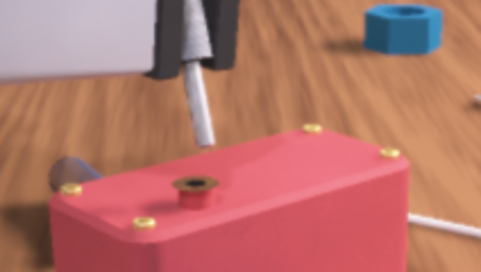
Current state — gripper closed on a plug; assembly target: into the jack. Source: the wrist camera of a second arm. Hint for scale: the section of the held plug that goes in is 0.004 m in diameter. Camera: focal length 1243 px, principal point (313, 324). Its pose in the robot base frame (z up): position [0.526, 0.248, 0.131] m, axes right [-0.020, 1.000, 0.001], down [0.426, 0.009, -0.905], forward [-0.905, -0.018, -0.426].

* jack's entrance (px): (195, 183)
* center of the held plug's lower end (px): (206, 147)
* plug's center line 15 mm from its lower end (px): (192, 75)
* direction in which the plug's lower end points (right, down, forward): [0.18, 0.97, 0.19]
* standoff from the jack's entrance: 7.2 mm
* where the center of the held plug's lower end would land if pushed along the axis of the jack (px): (207, 181)

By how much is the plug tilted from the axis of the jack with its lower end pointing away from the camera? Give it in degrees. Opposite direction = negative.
-15.1

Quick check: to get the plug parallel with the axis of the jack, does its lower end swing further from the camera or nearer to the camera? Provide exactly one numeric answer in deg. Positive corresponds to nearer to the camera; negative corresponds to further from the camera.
-15.1

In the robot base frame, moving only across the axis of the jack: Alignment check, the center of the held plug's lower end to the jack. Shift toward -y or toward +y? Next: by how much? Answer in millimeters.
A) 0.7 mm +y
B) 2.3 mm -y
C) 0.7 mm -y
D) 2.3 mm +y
B

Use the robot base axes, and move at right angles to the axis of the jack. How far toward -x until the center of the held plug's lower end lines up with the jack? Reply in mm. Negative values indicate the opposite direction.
-1.7

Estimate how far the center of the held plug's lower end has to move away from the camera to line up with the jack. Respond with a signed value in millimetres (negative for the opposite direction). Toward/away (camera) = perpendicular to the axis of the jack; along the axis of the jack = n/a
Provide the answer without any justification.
-1.4

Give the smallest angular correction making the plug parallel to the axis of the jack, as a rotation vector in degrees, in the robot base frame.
[-11, 14, 0]

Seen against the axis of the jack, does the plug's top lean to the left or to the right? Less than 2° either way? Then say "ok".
left

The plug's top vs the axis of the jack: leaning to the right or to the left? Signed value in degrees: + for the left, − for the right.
+8.9

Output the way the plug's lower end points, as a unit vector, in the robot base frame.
[0.24, 0.18, -0.95]
